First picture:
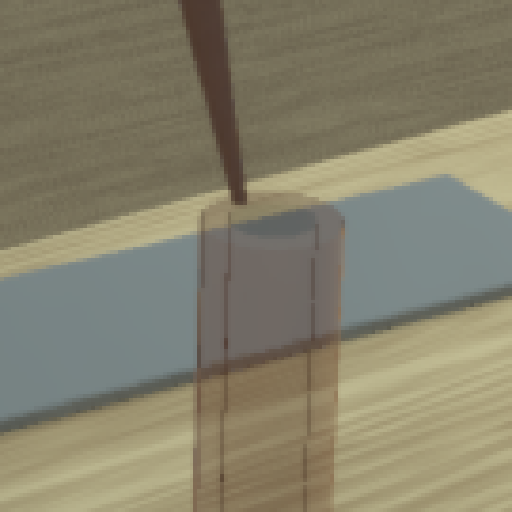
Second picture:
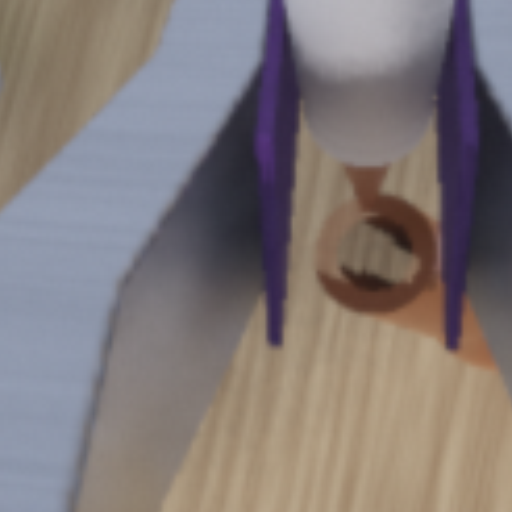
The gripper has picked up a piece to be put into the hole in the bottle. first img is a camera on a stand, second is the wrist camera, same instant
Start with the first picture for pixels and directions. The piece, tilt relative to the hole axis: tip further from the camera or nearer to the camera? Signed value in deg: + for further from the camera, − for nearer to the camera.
-10

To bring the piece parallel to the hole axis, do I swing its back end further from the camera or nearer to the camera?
nearer

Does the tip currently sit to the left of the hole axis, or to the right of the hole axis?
left

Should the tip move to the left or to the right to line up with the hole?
right

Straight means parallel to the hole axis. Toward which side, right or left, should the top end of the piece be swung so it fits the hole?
right

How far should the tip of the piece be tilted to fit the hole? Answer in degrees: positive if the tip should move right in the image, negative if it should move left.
-12°

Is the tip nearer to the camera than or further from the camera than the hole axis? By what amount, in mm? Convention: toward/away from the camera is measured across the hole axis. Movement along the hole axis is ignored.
4.6 mm nearer

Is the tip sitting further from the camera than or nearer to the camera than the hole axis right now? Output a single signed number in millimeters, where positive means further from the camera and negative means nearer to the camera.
-4.6
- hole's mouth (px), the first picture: x=272, y=219
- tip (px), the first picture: x=239, y=203
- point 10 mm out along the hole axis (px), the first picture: x=275, y=141
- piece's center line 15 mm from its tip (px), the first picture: x=215, y=77
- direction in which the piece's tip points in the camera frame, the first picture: [0.15, 0.96, 0.25]
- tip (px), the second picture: x=366, y=205
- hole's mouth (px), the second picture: x=374, y=253
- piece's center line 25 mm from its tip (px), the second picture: x=366, y=165
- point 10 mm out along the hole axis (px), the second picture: x=353, y=243
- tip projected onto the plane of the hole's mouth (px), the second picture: x=374, y=210
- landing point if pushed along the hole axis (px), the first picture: x=239, y=234

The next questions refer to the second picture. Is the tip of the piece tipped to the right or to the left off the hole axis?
left
